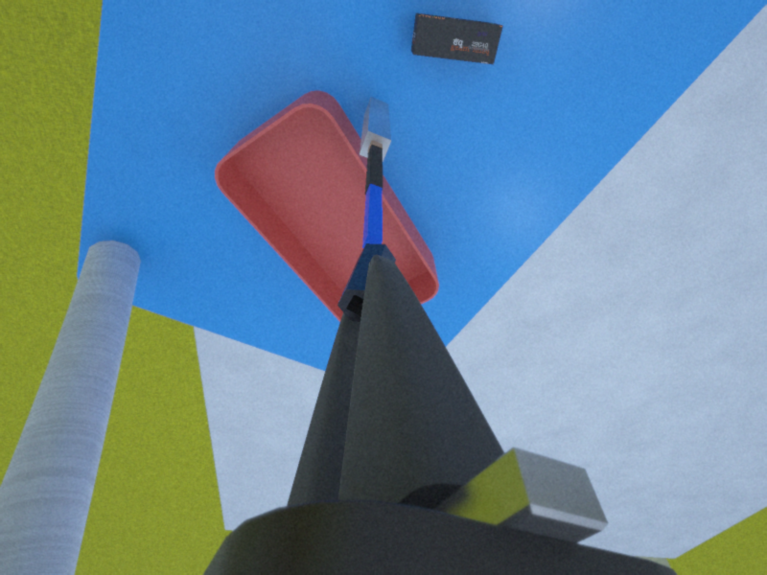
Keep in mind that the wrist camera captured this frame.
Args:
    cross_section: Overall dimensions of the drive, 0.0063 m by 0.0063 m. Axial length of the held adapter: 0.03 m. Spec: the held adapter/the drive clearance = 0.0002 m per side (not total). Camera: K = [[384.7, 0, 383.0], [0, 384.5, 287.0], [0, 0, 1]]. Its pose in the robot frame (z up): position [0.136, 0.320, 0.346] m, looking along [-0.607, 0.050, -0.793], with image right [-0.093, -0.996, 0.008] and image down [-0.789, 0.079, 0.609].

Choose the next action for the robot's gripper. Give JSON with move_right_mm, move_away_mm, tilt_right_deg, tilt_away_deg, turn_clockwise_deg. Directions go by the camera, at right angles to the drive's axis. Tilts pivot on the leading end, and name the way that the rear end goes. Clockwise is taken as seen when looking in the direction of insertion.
{"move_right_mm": -1.9, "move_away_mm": -0.9, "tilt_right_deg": 10, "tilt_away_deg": 2, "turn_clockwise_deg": -4}

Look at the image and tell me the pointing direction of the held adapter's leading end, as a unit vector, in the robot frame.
[-0.06, -0.17, -0.98]

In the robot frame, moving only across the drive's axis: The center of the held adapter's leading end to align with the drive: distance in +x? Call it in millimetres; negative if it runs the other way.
1

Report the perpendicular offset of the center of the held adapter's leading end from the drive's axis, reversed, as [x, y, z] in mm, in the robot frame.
[1.2, 1.8, 0.0]
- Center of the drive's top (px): (372, 244)
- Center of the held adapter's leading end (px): (377, 258)
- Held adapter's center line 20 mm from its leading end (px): (366, 288)
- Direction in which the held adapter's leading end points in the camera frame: [0.17, -0.56, 0.81]
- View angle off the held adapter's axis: 32°
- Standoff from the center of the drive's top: 9 mm
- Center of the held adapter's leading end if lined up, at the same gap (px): (372, 256)
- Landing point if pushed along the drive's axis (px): (377, 246)
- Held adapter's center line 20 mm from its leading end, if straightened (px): (376, 291)
